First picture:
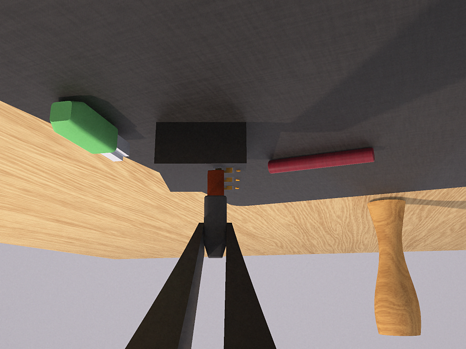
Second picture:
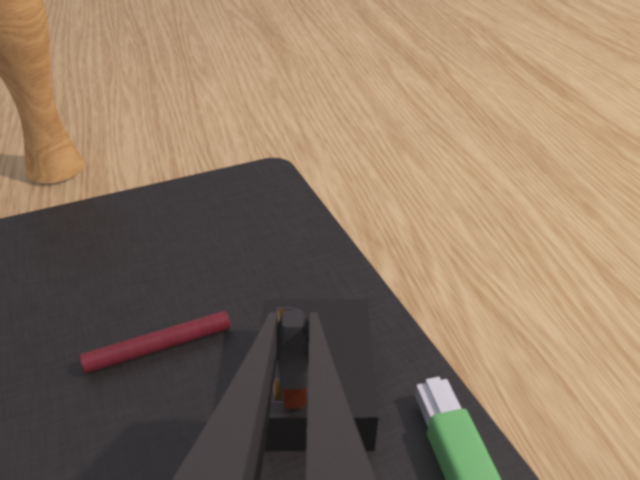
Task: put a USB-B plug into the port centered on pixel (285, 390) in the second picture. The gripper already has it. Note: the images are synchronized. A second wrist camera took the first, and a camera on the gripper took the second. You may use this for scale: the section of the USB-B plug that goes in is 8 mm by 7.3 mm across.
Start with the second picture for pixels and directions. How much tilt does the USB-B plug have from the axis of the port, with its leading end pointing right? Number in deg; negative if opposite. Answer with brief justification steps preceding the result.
Leading end at (295, 398)
30 mm back along its center line: (293, 337)
If it were straight, that would be at (293, 337)
The difference has a component of 0.0 px right
At about 3.33 px/mm, that's 0.0 / 3.33 = 0.0 mm
Its back end leans asin(0.0 / 30) = 0° that way
Answer: 0

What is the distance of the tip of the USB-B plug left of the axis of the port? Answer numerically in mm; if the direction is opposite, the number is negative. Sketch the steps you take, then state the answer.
Leading end at (295, 398), port at (285, 390)
Gap along the axis ≈ 2.4 mm
Pushed straight in, it lands at (295, 403)
Its miss has a component of 9.3 px right
Scale that way ≈ 2.97 px/mm
Offset = 9.3 / 2.97 = 3.1 mm
Answer: -3.1

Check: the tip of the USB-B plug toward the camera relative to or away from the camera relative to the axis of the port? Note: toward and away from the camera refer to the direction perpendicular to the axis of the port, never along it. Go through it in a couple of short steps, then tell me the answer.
The second picture: leading end at (295, 398), port at (285, 390)
The first picture: leading end at (216, 172), port at (223, 170)
Let g be the gap along the axis, d the offset away from the second picture's camera, and s the offset to the right in the second picture
s ≈ 3.1 mm
In the second picture it looks -3.0 mm out along the axis: 0.61 g + 0.79 d - 0.01 s = -3.0
In the first picture it looks 0.9 mm out along the axis: 0.96 g + 0.28 d + 0.02 s = 0.9
Solving: g = 2.5 mm, d = -5.7 mm
Answer: Toward

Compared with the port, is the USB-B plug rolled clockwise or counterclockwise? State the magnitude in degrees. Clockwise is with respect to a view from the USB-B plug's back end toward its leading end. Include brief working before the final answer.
Across its leading end, its midline runs from (284, 398) to (306, 398)
Matched to the port, that would run from (284, 398) to (306, 398)
So it's rolled about 0°
Answer: 0°
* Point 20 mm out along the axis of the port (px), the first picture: (223, 212)
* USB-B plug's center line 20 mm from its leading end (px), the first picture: (215, 215)
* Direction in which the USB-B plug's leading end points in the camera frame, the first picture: [0.00, -0.96, 0.27]
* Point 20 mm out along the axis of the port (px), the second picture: (283, 351)
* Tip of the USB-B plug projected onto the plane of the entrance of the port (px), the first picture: (216, 167)
